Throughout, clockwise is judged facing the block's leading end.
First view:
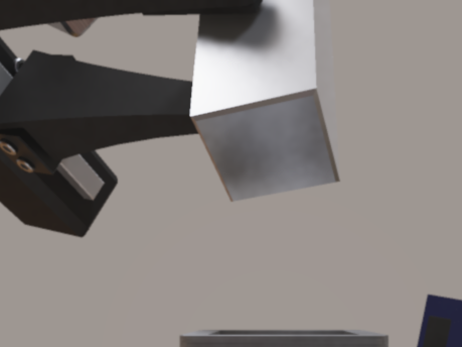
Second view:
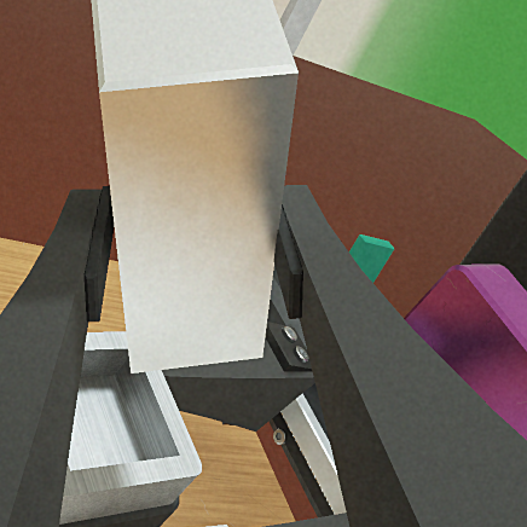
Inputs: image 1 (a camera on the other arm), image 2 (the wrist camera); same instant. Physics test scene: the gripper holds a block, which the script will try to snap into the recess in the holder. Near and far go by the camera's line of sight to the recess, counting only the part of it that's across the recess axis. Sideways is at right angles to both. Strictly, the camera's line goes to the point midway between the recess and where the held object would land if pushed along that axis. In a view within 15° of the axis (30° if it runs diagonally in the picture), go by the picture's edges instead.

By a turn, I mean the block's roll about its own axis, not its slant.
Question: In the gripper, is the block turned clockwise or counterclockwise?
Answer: clockwise
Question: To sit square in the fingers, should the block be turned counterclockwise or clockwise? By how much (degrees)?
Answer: 6° counterclockwise
